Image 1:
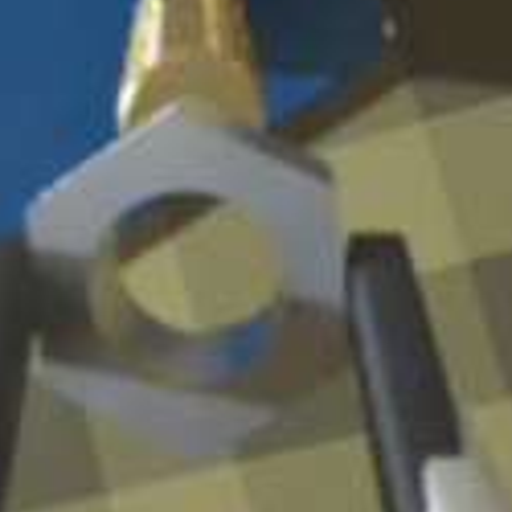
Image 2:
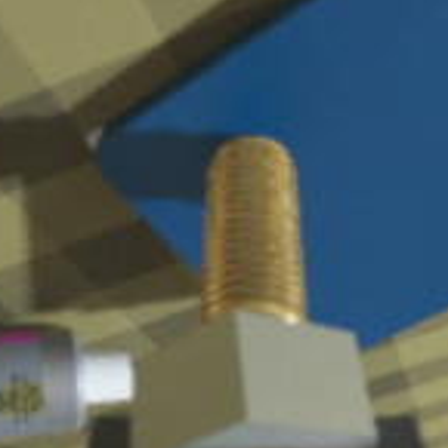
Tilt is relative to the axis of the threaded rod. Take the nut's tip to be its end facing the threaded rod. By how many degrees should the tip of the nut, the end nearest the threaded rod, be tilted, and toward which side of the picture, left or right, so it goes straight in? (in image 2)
6° to the right
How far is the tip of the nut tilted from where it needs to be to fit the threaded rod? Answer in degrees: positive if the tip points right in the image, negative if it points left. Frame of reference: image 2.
-6°
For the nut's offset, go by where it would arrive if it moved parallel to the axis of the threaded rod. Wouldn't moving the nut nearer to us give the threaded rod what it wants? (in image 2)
No
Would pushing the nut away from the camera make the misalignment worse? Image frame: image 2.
No
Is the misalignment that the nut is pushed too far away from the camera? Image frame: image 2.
No
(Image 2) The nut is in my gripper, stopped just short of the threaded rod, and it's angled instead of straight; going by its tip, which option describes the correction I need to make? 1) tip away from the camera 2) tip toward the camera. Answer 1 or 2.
1
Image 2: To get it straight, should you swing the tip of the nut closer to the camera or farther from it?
farther
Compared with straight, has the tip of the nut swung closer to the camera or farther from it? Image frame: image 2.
closer
